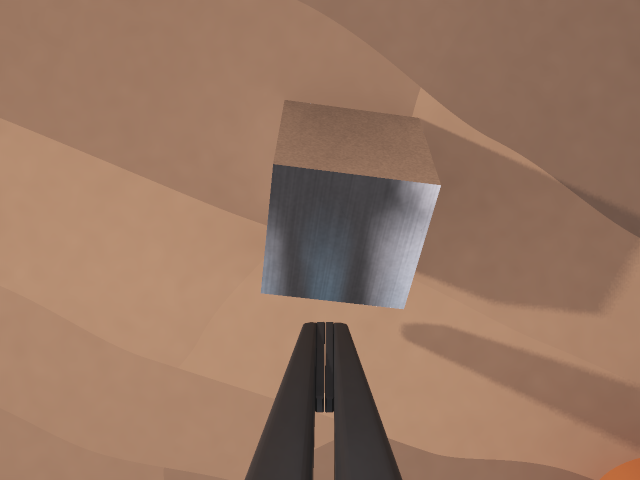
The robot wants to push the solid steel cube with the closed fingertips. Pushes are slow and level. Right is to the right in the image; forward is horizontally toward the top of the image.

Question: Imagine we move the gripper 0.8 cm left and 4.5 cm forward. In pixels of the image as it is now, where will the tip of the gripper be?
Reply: (292, 194)

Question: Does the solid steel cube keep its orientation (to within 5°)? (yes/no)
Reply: no

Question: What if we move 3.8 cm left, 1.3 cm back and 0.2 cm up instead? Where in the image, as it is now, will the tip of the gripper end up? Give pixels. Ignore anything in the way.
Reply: (200, 362)
